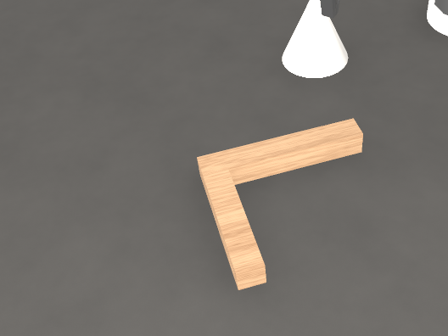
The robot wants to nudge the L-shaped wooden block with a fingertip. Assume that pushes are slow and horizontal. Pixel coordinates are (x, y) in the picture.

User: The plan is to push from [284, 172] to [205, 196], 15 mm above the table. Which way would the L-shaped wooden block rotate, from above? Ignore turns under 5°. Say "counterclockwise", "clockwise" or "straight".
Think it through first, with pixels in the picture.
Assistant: In the picture, it goes mostly left.
The center of mass is at [261, 183].
The push's line passes through the center of mass.
Pushing left, through the center of mass, slides it with almost no turn.
Answer: straight
